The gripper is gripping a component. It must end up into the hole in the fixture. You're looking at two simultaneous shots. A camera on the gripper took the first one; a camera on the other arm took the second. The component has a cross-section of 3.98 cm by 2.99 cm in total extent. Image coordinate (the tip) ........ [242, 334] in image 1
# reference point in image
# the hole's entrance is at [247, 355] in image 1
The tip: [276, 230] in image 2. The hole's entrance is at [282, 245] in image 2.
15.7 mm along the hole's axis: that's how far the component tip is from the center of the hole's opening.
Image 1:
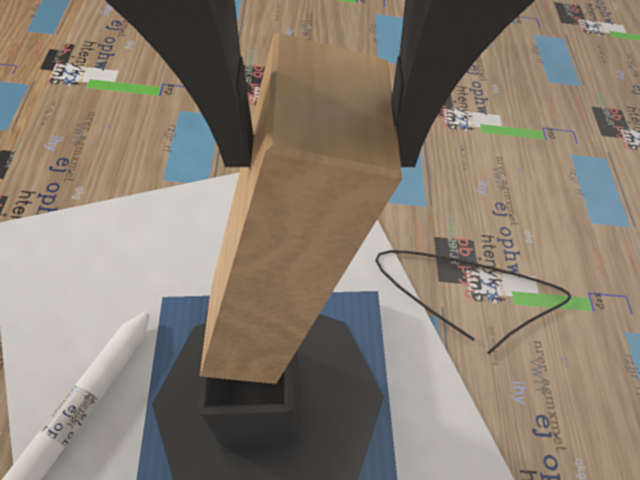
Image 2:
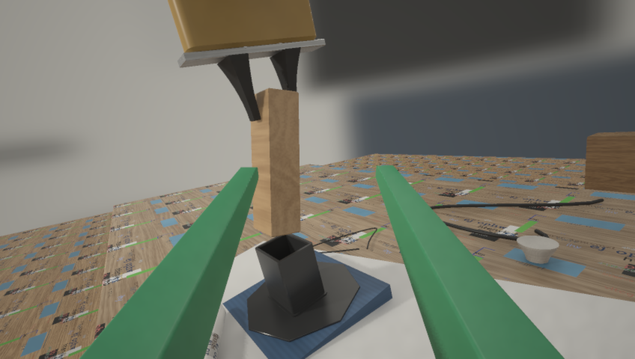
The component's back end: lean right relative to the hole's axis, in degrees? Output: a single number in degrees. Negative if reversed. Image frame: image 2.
14.2
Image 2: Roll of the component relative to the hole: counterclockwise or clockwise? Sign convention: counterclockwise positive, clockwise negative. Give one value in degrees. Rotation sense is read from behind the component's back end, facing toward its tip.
-1.8
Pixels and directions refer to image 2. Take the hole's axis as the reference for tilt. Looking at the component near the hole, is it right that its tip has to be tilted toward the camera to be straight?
No
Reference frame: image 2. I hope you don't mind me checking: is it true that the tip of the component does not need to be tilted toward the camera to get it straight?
Yes
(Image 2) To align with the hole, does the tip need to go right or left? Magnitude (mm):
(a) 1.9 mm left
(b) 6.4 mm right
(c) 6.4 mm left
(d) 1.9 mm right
d
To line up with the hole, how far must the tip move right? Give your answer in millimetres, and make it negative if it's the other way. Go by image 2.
1.9
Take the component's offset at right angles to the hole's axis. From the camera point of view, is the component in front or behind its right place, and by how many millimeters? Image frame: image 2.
Behind, 2.7 mm
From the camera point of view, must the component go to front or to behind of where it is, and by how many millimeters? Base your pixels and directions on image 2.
To front, 2.7 mm
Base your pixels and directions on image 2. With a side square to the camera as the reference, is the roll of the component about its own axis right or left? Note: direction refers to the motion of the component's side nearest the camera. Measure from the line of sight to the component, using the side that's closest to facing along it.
Right
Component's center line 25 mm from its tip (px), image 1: [252, 306]
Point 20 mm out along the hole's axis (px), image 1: [241, 337]
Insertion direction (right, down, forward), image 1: [0.00, 0.55, 0.83]
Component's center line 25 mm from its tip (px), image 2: [275, 204]
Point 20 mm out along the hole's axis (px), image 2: [277, 226]
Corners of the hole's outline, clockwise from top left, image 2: [258, 247], [285, 233], [308, 243], [279, 259]
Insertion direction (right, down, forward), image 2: [0.22, 0.94, 0.26]
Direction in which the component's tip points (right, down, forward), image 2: [0.01, 1.00, 0.08]
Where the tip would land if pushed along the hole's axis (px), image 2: [280, 244]
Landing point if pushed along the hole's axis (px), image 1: [246, 348]
